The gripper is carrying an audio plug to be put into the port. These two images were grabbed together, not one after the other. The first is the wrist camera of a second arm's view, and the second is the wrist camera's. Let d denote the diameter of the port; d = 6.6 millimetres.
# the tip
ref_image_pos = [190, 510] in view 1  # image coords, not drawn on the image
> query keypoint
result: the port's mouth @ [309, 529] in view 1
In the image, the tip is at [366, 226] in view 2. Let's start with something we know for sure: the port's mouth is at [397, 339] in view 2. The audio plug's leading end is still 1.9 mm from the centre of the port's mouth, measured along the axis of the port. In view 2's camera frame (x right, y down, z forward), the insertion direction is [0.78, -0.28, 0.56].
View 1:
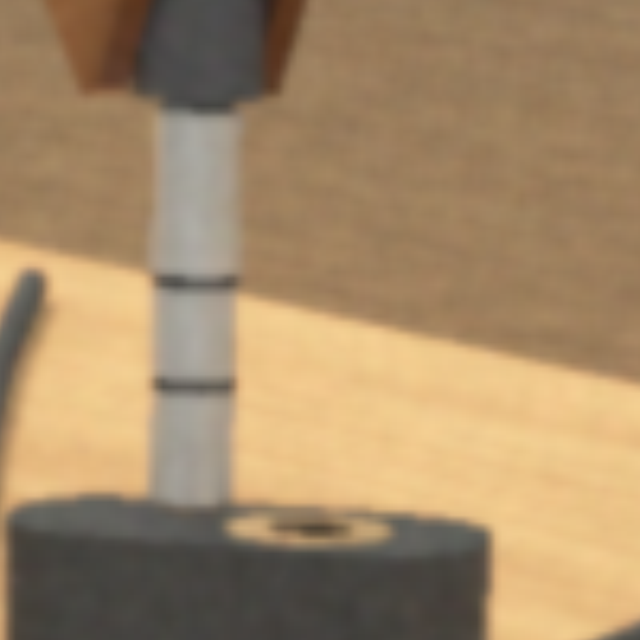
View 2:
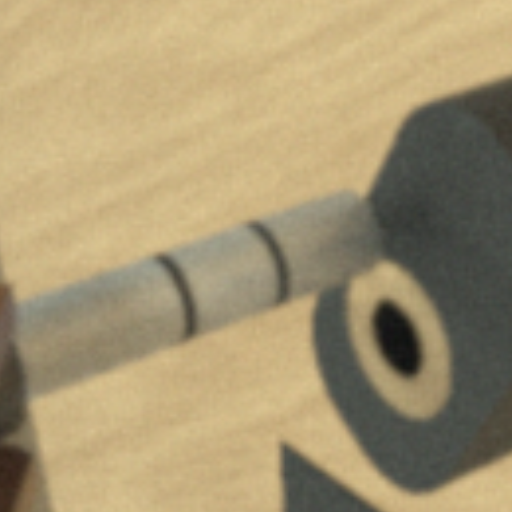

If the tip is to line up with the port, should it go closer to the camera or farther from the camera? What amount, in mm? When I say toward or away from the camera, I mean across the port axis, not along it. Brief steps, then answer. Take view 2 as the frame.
View 2: tip at [366, 226], port at [397, 339]
View 1: tip at [190, 510], port at [309, 529]
Let g be the gap along the axis, d the offset away from view 2's camera, and s the offset downward in view 2
s ≈ -8.6 mm
In view 2 it looks -1.0 mm out along the axis: 0.85 g + 0.52 d + 0.02 s = -1.0
In view 1 it looks -8.8 mm across the axis (right is positive): 0.81 d + 0.59 s = -8.8
Solving: g = 1.8 mm, d = -4.6 mm
Answer: 4.6 mm farther

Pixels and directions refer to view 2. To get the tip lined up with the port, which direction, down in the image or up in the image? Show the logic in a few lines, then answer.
Tip at [366, 226], port at [397, 339]
Gap along the axis ≈ 1.9 mm
Pushed straight in, it lands at [387, 219]
Its miss has a component of 115.5 px up in the image
Scale that way ≈ 13.43 px/mm
Offset = 115.5 / 13.43 = 8.6 mm
Answer: Down

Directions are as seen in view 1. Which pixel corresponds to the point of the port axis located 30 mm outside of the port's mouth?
[320, 122]

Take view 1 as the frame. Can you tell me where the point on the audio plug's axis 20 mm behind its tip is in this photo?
[195, 237]

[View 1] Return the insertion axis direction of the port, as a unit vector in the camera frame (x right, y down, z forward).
[-0.04, 0.96, 0.28]

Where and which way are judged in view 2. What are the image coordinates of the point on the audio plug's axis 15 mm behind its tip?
[191, 290]

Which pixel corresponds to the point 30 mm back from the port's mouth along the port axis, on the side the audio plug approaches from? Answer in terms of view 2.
[39, 487]

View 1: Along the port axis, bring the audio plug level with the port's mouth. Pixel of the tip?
[189, 535]
